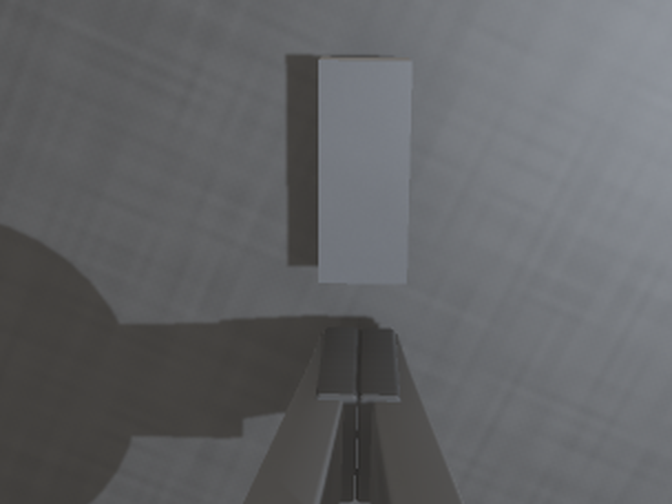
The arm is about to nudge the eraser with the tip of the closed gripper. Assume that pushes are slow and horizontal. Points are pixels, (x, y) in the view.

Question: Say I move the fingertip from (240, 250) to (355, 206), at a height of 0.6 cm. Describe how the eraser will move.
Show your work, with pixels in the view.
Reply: In the view, it goes mostly right.
The center of mass is at (363, 169).
The push's line passes below the center of mass.
Pushing right, below the center of mass, turns it counterclockwise.
Answer: It slides, and turns counterclockwise by about 20° (seen from above).
